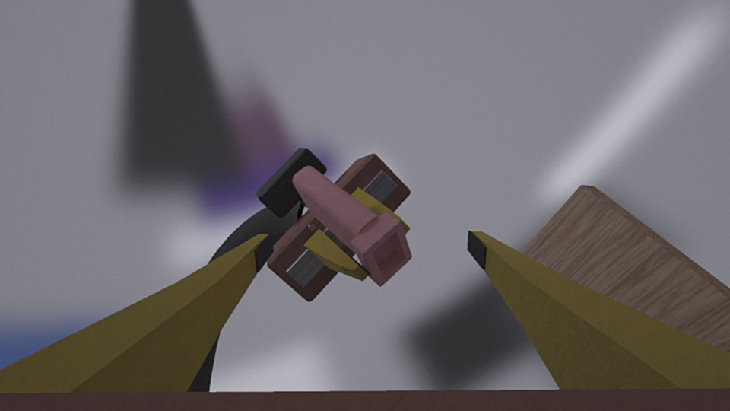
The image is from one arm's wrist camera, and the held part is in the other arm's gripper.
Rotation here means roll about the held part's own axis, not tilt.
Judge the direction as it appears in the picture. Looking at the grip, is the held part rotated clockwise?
yes

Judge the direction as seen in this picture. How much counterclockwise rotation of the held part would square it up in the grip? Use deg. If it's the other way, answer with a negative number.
10
